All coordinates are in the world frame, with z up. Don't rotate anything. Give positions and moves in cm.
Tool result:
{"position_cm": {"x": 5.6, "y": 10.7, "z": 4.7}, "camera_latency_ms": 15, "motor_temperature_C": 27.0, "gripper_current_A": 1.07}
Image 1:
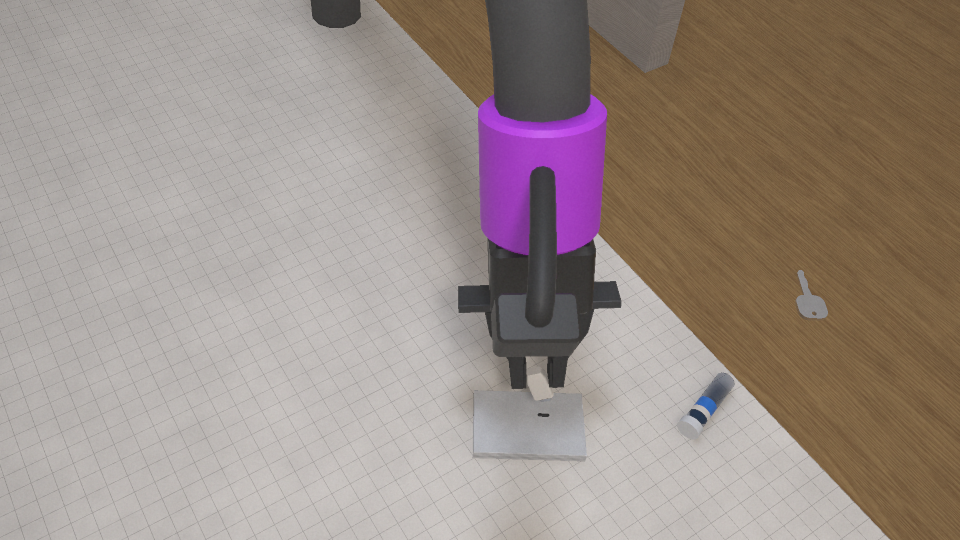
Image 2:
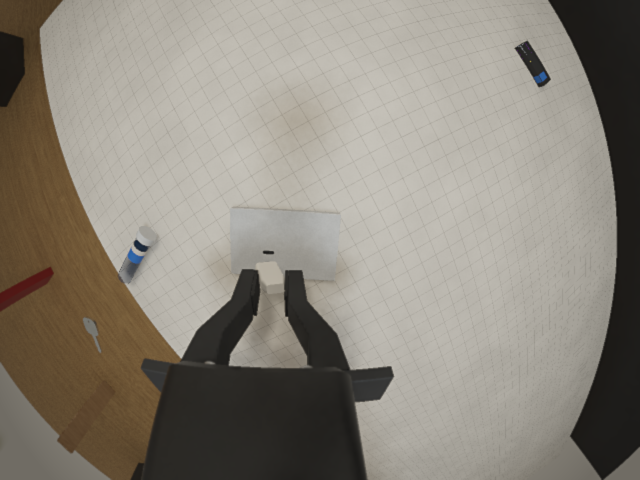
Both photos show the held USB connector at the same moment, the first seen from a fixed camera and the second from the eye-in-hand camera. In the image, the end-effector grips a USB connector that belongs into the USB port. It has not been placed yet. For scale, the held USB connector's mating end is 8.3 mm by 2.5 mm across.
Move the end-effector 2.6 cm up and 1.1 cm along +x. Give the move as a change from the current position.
{"x": 1.1, "y": 0.0, "z": 2.6}
